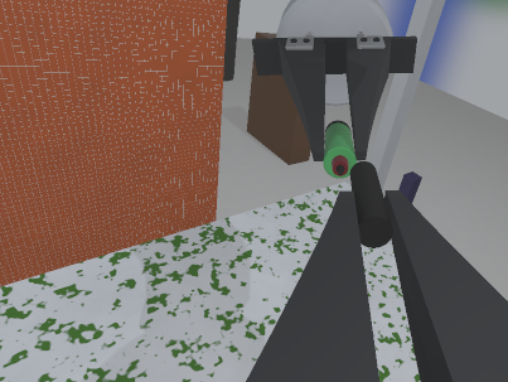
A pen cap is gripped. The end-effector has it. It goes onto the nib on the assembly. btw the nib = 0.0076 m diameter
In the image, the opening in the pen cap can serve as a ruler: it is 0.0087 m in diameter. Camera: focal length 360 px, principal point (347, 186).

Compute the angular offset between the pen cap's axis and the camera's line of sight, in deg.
24

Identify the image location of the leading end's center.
(363, 173)

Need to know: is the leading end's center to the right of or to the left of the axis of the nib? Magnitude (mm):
9.2 mm right

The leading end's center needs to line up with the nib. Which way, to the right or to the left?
left

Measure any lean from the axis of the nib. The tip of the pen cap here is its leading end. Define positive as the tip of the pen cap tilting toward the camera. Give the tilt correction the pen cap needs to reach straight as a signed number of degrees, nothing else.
-3

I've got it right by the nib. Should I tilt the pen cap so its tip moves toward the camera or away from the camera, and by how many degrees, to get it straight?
Tip away from the camera, 3°

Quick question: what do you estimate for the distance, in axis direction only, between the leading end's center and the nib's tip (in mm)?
3.2

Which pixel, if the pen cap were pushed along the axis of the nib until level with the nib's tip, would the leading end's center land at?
(362, 170)

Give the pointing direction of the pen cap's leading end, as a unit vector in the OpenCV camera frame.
[-0.04, -0.43, 0.90]

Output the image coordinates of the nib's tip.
(340, 172)
